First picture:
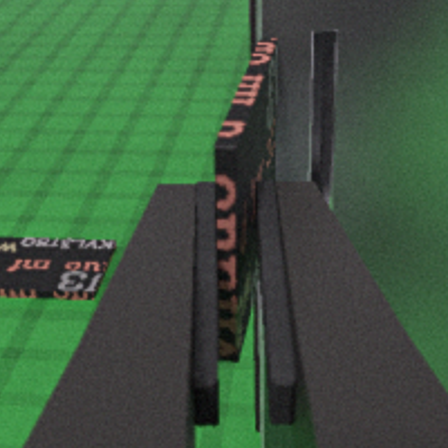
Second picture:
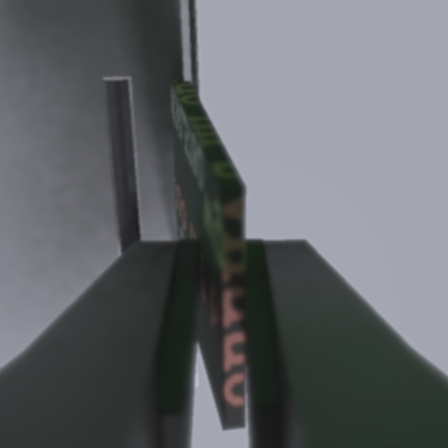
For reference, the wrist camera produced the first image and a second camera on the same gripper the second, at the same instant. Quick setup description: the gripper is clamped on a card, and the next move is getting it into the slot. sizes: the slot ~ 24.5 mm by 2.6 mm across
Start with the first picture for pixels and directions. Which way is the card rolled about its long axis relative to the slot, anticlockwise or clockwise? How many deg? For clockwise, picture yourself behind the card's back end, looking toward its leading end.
Clockwise, 1 deg

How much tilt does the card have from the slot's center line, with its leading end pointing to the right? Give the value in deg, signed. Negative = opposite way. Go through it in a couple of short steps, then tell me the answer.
Leading end at (267, 134)
30 mm back along its center line: (230, 252)
If it were straight, that would be at (283, 252)
The difference has a component of 52.0 px to the left
At about 10.23 px/mm, that's 52.0 / 10.23 = 5.1 mm
Its back end leans asin(5.1 / 30) = 10° that way, so its leading end points to the right
=> 10

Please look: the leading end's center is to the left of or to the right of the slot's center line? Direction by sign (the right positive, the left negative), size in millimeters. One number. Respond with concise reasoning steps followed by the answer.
Leading end at (267, 134), slot at (322, 130)
Gap along the axis ≈ 0.3 mm
Pushed straight in, it lands at (267, 132)
Its miss has a component of 54.2 px to the left
Scale that way ≈ 8.04 px/mm
Offset = 54.2 / 8.04 = 6.7 mm
=> -6.7
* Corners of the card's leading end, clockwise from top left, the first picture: (259, 38), (277, 38), (274, 219), (258, 218)
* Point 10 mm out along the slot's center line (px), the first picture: (330, 163)
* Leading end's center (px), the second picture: (183, 182)
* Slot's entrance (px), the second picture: (125, 184)
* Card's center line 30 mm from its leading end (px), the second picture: (229, 307)
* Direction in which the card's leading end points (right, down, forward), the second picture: [-0.19, -0.49, 0.85]
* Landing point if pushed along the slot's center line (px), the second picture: (183, 181)
